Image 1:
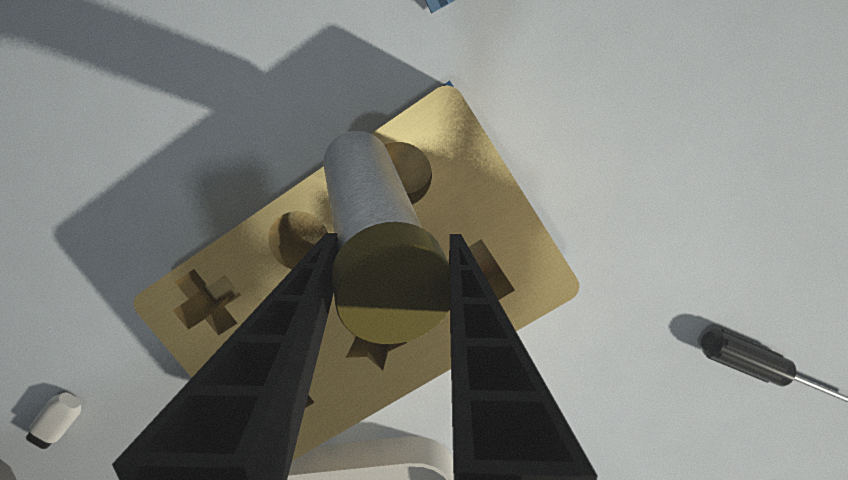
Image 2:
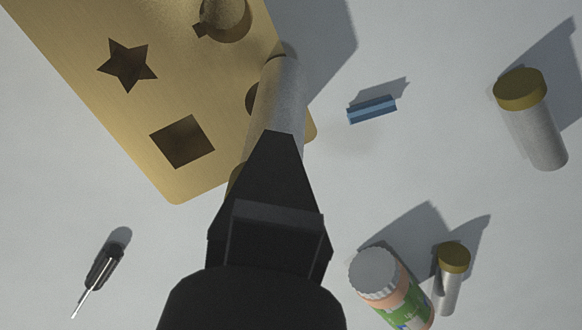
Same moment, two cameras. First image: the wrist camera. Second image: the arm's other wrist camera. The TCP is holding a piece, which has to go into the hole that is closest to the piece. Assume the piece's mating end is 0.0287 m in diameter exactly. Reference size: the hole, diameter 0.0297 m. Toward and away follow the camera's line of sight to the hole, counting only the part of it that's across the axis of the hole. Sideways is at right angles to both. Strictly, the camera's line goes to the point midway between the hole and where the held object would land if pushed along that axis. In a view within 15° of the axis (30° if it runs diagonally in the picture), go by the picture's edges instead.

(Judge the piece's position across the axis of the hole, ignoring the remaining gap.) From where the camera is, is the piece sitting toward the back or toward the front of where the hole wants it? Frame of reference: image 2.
front
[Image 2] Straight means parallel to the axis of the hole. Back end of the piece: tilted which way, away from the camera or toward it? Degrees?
Away from the camera, 3°
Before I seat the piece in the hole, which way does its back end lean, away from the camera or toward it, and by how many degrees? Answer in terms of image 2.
Away from the camera, by 3 degrees.
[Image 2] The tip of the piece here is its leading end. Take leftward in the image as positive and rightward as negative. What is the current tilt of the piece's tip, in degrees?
-20°
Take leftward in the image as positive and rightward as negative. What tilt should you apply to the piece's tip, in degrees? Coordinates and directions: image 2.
20°
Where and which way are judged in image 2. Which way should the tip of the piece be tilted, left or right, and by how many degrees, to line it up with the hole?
Left, 20 degrees
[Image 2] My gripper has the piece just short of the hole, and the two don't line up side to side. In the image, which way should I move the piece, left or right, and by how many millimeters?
Left, 16 mm
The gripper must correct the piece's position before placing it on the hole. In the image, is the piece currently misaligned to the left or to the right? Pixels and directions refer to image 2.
To the right
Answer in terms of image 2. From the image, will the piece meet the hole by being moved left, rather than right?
Yes
